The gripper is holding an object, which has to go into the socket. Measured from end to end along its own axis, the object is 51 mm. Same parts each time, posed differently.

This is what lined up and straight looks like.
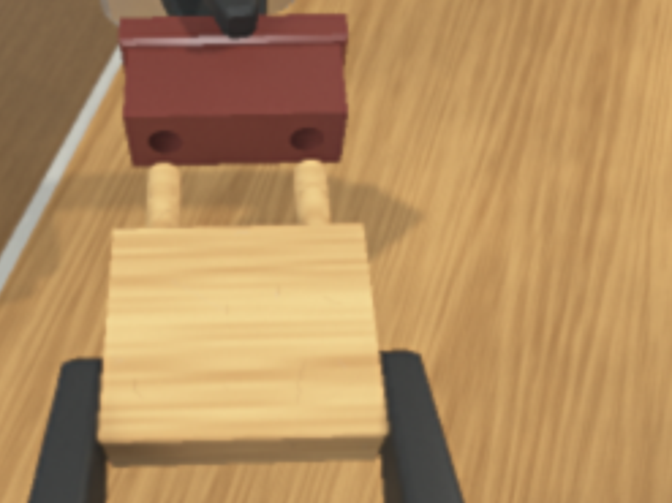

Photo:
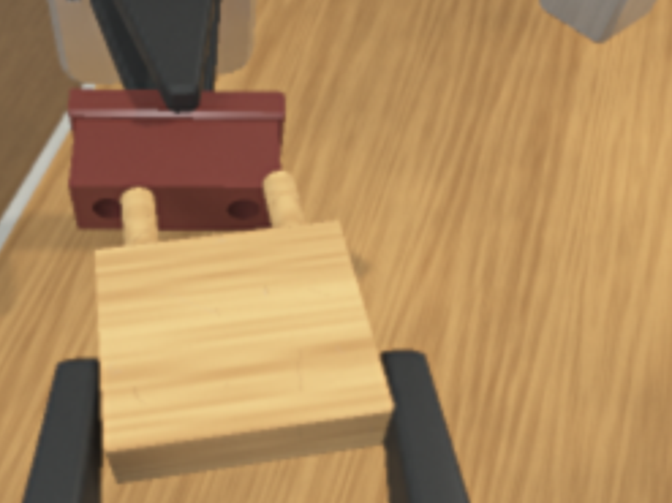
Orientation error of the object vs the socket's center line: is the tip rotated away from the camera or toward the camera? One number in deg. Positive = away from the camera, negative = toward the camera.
5

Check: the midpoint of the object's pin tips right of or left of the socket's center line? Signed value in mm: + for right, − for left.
5.7

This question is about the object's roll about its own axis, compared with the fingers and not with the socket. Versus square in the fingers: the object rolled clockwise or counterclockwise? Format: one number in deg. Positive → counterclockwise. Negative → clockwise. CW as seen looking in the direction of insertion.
0
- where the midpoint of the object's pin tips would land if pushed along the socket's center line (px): (208, 179)

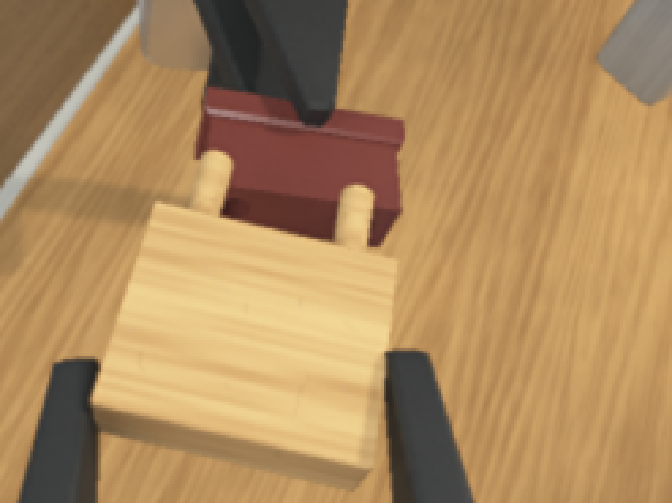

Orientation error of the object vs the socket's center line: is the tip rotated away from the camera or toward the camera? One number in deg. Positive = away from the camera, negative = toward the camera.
2

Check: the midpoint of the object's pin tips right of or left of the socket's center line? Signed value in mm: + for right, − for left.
-1.9

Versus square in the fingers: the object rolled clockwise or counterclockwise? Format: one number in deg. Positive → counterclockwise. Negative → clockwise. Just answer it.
-8
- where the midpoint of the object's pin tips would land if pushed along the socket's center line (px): (287, 152)

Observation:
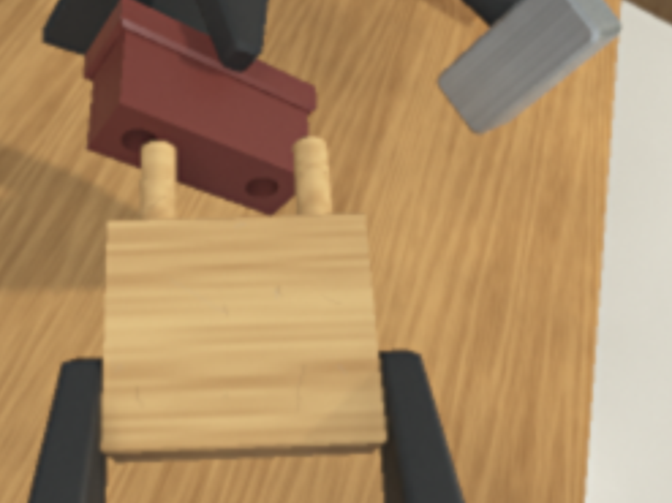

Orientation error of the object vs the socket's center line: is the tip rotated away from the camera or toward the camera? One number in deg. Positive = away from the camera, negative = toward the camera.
-11

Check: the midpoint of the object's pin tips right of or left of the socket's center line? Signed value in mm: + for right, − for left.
5.4

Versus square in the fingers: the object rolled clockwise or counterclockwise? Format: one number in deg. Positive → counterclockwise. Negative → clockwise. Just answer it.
0
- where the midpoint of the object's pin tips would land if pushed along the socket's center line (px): (233, 131)

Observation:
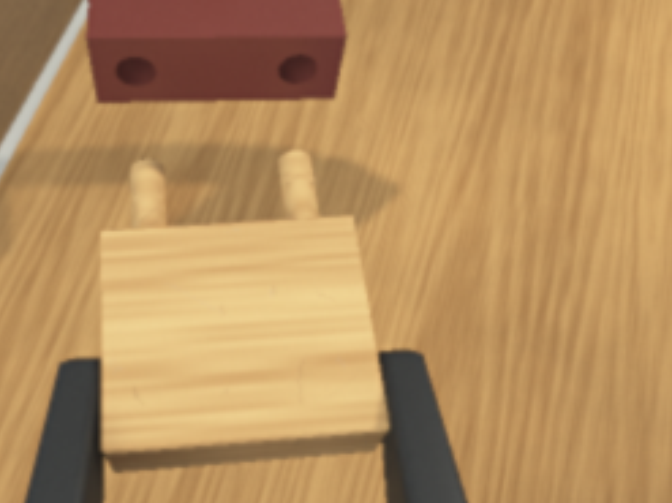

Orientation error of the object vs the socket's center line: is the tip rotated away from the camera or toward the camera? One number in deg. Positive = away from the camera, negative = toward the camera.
-3

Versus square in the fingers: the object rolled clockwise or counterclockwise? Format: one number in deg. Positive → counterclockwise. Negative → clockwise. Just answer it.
-1
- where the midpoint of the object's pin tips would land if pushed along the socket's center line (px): (220, 143)

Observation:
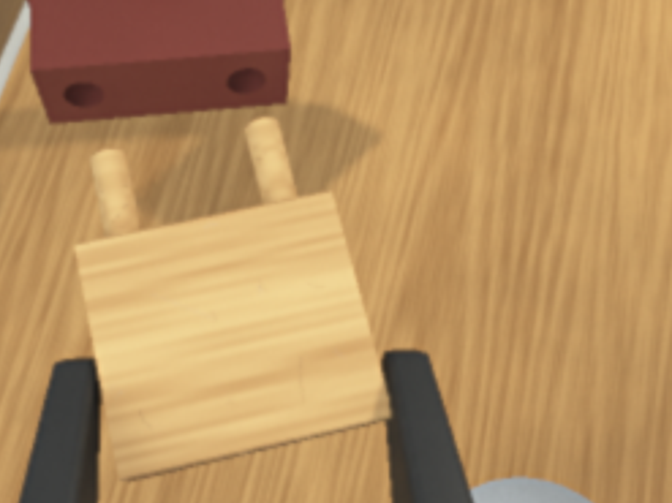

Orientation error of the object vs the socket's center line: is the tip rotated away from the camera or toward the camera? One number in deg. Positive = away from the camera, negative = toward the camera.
-10

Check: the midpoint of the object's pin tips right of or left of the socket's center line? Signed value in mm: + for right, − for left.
2.3

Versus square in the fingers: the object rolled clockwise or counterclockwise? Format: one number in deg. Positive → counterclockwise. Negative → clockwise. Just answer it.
-2
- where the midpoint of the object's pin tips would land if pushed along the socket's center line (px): (182, 114)

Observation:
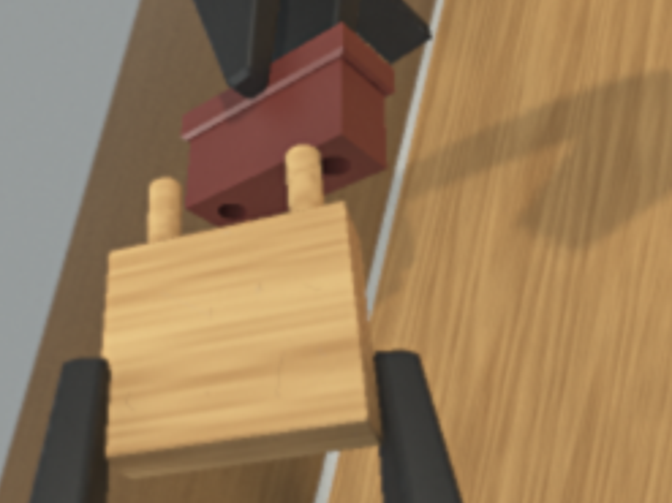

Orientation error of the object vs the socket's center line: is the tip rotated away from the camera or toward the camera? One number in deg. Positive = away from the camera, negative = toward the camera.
5

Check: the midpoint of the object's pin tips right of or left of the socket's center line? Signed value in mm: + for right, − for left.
-9.0

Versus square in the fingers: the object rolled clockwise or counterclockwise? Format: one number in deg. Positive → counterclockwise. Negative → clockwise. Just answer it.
19
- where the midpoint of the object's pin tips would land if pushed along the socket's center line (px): (233, 153)

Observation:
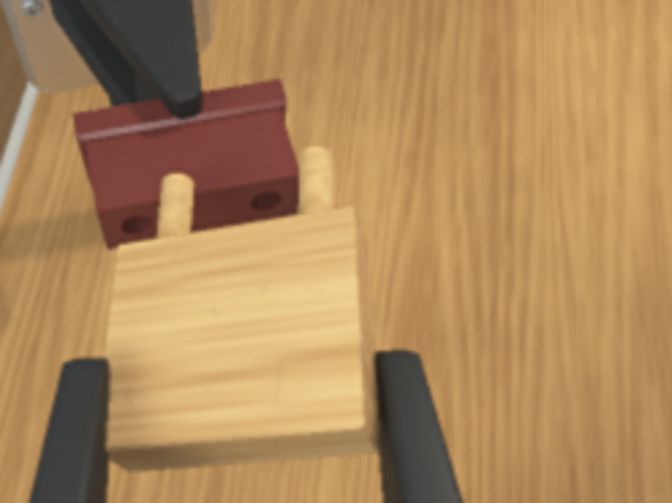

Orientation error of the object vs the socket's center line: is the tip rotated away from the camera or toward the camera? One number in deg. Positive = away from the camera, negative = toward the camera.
2

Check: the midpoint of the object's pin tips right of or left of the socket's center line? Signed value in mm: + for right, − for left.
9.8

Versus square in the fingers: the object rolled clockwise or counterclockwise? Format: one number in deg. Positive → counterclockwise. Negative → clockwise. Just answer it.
19
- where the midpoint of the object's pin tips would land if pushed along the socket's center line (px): (240, 152)
